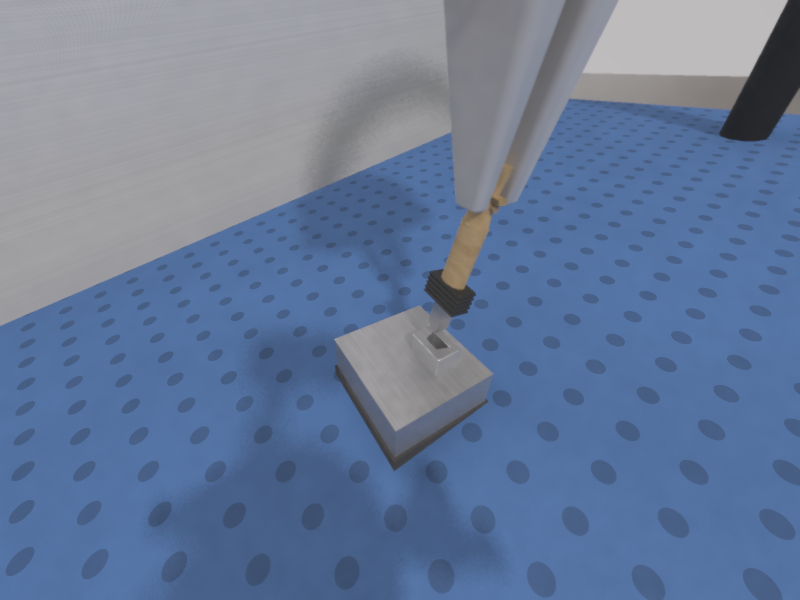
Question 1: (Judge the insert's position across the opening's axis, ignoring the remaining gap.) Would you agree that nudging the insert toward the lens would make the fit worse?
No
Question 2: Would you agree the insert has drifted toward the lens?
No
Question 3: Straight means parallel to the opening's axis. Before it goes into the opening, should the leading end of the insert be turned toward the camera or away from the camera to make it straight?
away
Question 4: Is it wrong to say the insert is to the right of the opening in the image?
Yes
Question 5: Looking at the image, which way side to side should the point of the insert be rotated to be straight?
Right
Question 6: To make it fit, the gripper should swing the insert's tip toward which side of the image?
Right
